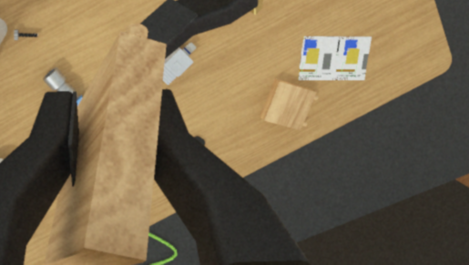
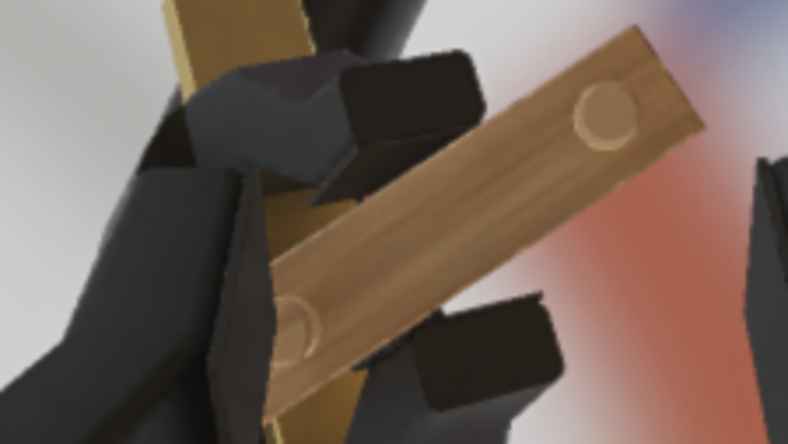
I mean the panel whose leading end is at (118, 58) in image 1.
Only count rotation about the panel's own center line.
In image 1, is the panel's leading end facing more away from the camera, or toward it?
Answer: away
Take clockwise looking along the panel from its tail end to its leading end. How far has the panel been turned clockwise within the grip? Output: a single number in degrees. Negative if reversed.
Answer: 16.5
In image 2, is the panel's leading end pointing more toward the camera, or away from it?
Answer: toward
